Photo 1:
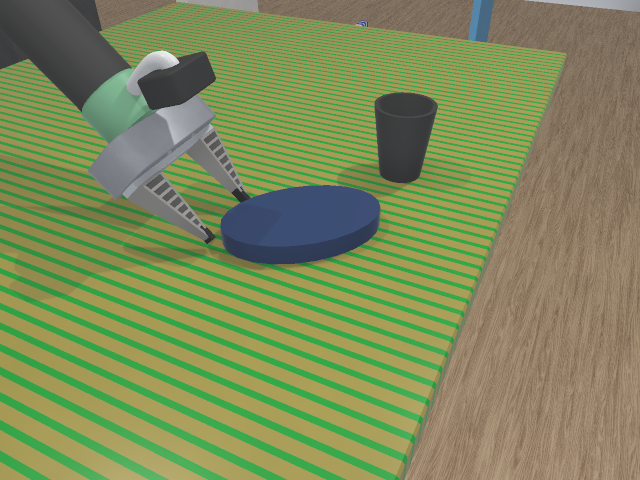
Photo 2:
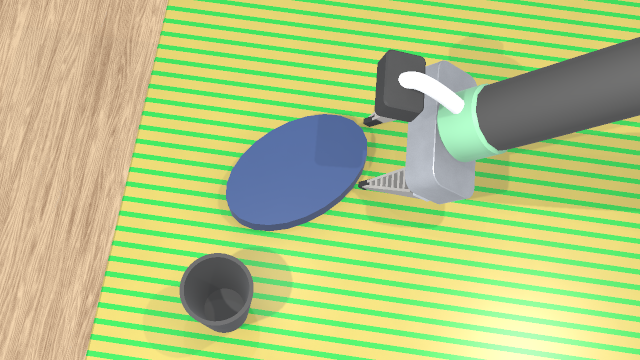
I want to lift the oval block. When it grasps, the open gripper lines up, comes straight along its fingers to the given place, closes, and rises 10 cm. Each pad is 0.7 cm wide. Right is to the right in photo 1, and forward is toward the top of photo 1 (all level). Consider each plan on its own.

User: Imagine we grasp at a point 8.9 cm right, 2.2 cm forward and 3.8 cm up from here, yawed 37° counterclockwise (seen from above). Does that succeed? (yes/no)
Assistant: no

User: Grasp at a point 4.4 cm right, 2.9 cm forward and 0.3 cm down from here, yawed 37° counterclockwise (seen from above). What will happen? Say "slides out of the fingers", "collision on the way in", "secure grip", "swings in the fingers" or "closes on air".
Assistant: collision on the way in

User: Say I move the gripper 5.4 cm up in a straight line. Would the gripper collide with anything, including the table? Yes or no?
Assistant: No

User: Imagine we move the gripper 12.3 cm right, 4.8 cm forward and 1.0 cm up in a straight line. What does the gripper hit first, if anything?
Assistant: The oval block

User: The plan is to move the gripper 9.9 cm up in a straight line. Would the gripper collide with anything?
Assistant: No
